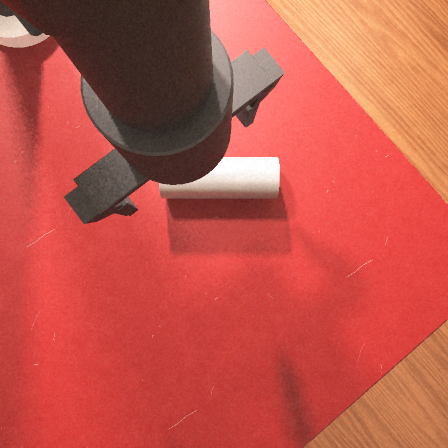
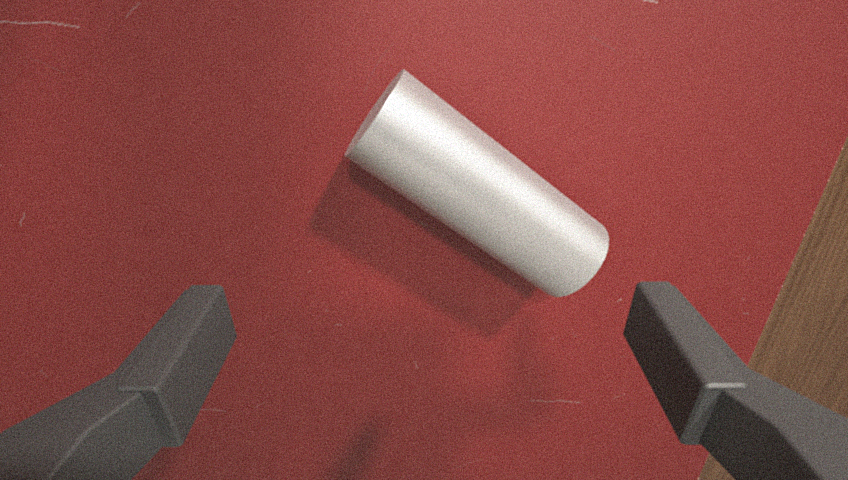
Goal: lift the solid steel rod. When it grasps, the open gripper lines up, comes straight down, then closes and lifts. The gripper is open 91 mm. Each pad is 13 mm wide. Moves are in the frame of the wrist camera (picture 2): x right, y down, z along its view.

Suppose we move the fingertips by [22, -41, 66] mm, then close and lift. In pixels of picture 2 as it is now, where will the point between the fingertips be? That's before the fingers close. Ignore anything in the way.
[485, 173]

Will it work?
No.
